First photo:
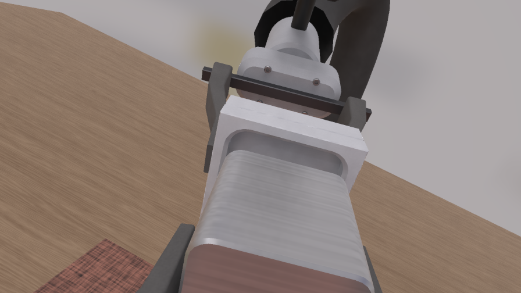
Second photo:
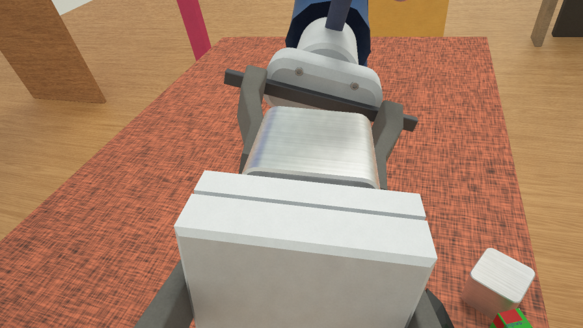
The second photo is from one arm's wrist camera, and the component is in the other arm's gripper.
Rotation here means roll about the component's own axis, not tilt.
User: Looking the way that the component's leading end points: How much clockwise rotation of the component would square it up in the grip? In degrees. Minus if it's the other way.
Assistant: -10
